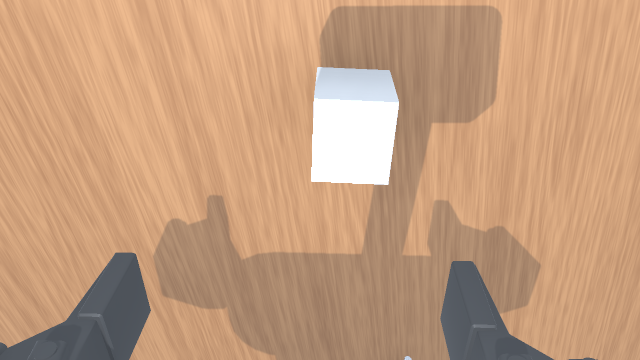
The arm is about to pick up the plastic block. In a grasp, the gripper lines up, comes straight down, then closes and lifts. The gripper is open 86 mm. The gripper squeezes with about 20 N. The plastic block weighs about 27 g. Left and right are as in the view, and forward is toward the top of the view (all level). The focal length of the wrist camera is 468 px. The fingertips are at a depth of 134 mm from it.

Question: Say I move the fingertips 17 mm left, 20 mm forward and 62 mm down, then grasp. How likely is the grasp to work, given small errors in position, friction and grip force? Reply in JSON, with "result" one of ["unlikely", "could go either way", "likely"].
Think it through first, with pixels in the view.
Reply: Open fingertips: [146, 126] and [373, 130]
Their height above the table: 19 mm
Way in: a finger hits the plastic block at [393, 118].
Answer: {"result": "unlikely"}
